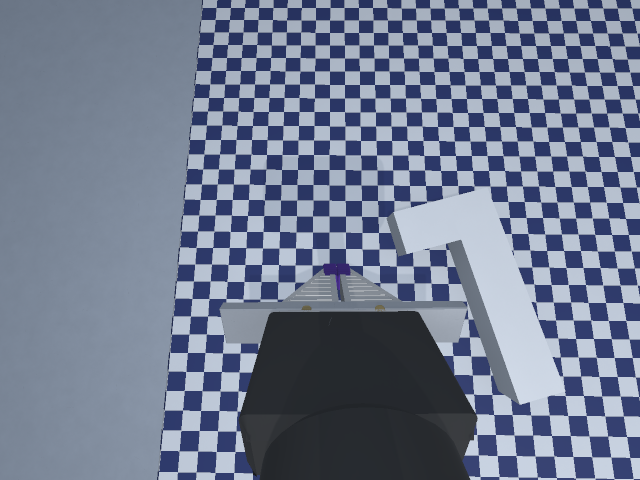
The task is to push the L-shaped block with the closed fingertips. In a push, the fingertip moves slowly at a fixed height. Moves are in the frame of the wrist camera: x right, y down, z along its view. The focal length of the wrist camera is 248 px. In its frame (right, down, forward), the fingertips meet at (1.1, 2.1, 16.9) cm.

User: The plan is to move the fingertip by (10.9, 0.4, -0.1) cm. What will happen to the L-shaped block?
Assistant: It slides along with almost no turn.

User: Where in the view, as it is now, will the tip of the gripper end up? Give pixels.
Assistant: (496, 276)

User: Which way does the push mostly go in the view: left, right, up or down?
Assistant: right

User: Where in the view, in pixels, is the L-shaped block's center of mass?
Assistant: (476, 274)

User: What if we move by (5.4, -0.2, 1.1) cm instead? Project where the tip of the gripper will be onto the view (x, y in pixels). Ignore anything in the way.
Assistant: (409, 265)

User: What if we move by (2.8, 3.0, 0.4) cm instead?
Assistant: (375, 312)
